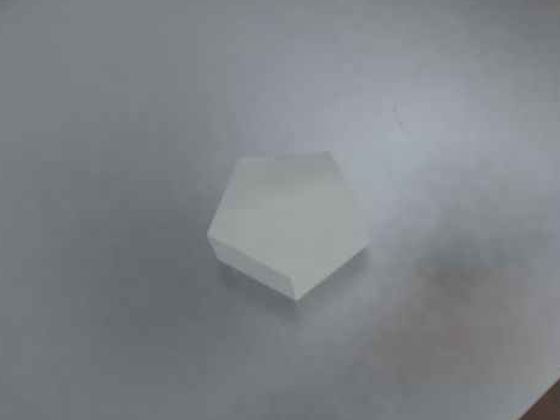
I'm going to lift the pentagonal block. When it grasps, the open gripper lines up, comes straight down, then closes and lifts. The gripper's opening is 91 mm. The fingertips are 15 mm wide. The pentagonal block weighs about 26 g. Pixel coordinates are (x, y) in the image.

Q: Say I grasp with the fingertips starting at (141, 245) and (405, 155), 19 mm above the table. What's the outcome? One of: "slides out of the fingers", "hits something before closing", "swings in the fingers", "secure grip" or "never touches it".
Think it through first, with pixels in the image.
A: Way in: clear.
Between the pads: nothing. They close 3 mm short of it.
Answer: never touches it
